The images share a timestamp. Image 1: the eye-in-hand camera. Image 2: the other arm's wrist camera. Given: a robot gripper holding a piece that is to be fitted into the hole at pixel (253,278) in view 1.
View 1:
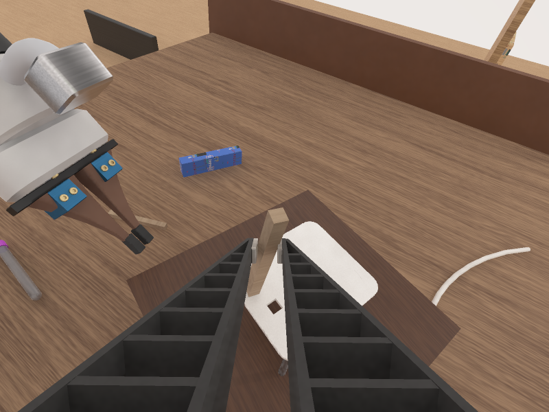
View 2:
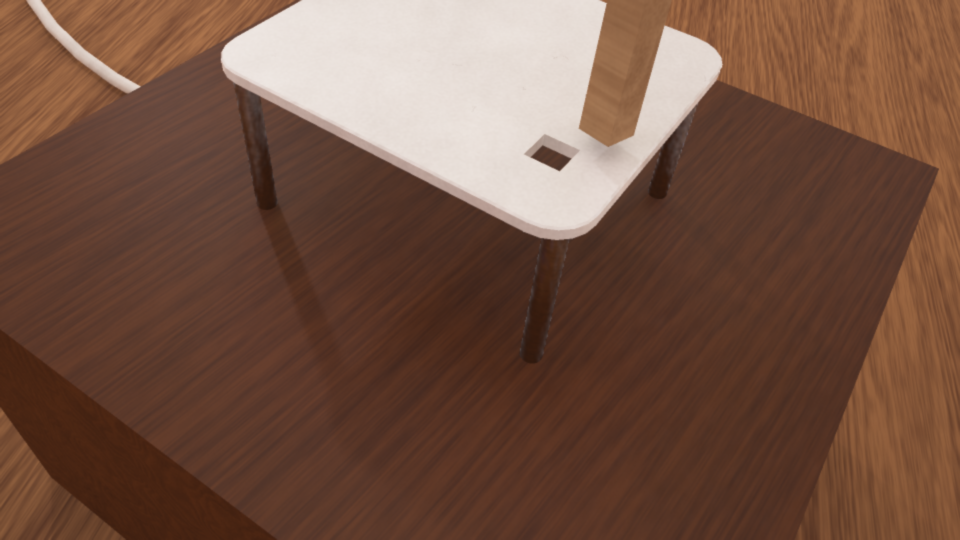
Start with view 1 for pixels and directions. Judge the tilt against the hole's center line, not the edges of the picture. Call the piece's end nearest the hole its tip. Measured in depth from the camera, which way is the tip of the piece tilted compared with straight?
Away from the camera
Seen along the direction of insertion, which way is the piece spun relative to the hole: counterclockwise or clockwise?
It's spun clockwise.
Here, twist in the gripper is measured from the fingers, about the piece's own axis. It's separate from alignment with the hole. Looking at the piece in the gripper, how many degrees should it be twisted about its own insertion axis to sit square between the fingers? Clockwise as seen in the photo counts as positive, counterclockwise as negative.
22°
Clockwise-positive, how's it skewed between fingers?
-22°
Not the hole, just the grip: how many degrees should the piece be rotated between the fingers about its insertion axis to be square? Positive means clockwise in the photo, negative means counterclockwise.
22°
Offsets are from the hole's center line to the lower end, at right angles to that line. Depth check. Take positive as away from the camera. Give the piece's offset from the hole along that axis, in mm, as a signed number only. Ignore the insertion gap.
-10.3
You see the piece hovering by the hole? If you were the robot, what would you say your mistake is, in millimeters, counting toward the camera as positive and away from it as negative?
+10.3 mm
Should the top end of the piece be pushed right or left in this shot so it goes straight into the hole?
Left.
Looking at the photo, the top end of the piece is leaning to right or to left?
right
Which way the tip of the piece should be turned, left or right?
It should be turned to the right.
